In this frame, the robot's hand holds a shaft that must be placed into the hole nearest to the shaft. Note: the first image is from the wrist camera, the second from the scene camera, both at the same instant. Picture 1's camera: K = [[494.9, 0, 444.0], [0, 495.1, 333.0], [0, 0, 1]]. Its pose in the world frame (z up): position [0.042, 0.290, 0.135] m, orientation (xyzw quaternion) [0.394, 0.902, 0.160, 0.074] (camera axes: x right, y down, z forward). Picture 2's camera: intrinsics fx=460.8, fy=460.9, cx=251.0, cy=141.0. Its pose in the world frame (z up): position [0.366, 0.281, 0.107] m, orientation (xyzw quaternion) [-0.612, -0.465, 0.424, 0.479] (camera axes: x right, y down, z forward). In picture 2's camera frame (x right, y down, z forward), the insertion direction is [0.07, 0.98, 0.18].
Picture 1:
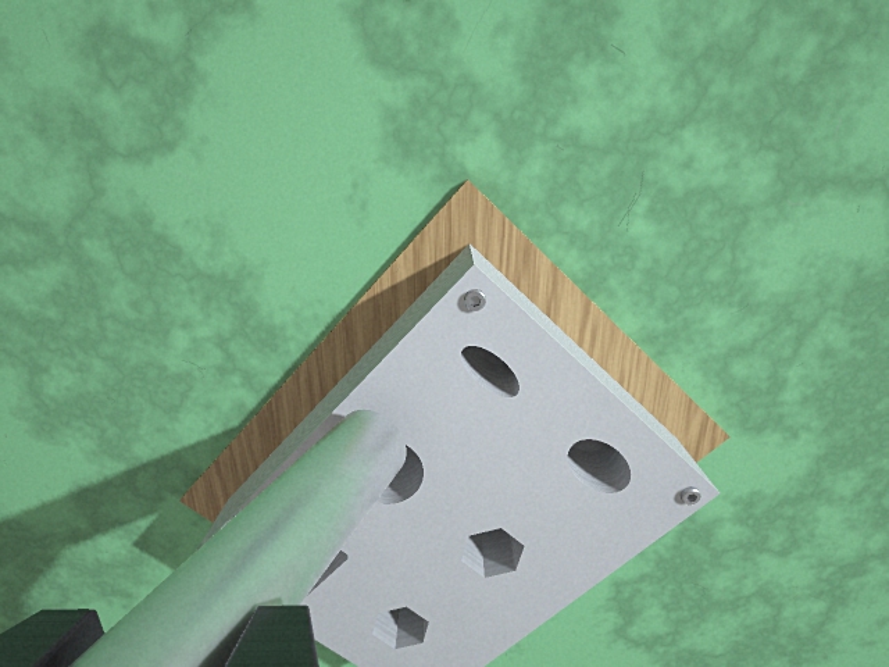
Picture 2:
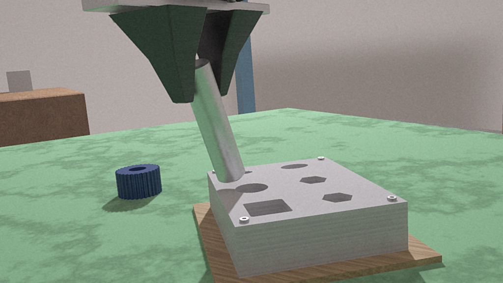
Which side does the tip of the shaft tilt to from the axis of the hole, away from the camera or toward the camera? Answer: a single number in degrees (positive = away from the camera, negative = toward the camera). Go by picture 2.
15

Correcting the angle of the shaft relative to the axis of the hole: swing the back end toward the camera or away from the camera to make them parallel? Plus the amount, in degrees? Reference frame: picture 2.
15 degrees away

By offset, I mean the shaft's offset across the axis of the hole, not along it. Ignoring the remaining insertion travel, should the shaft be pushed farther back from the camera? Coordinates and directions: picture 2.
No.

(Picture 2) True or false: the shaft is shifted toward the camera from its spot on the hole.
False

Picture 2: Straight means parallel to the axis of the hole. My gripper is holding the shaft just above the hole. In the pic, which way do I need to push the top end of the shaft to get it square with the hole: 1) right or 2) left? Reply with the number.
1

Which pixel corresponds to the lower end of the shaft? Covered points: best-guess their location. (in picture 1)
(373,441)

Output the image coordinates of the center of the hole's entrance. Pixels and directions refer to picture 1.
(384,472)

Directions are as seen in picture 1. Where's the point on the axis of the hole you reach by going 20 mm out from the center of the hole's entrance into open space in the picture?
(373,529)

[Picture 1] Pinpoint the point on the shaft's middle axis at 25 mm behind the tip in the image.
(311,509)

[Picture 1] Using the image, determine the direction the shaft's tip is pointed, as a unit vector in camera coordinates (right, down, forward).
[0.33, -0.31, 0.89]

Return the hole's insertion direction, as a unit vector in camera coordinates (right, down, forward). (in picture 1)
[0.01, -0.35, 0.94]

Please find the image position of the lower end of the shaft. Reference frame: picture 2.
(231,176)

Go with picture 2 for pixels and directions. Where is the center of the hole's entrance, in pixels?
(251,187)

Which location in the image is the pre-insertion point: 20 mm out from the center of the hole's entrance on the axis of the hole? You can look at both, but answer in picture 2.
(249,154)

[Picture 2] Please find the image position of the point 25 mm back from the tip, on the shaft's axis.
(219,140)

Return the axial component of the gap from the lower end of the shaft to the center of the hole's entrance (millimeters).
6

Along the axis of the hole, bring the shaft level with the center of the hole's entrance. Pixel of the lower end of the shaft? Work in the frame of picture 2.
(232,186)

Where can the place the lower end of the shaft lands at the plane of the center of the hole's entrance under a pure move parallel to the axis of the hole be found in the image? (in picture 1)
(377,427)
